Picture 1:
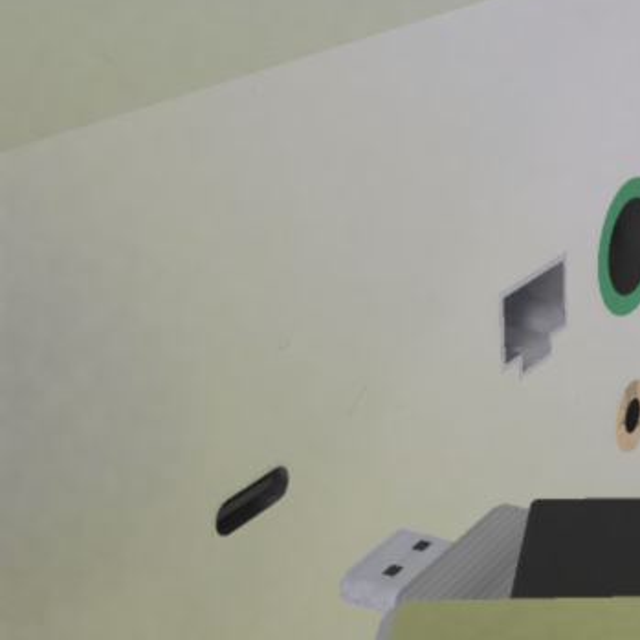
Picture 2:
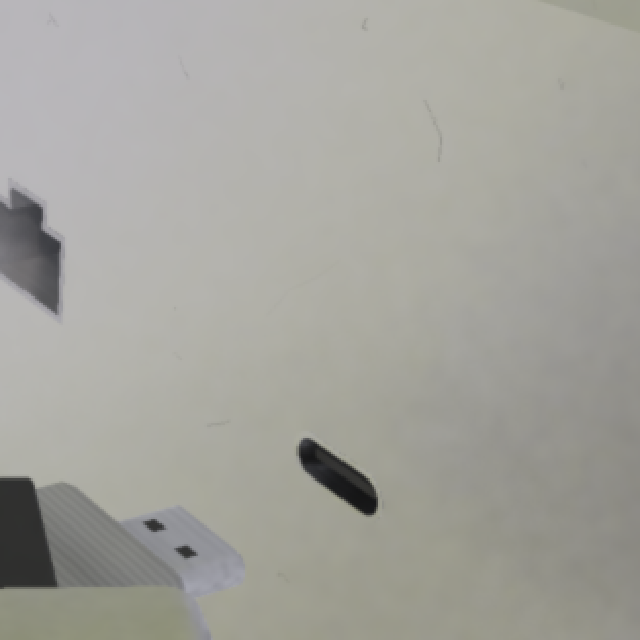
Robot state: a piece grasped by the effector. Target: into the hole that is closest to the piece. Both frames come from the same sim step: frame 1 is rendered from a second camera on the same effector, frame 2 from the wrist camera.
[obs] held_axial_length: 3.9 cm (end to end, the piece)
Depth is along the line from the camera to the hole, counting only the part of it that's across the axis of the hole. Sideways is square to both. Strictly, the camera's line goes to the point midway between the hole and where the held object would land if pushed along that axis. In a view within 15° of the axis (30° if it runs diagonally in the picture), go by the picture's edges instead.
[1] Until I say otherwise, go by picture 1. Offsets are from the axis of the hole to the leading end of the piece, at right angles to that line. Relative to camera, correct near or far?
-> Far

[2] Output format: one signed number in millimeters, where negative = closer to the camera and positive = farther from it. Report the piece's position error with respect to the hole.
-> -2.7

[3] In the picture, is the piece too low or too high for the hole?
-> It's too low in the picture.
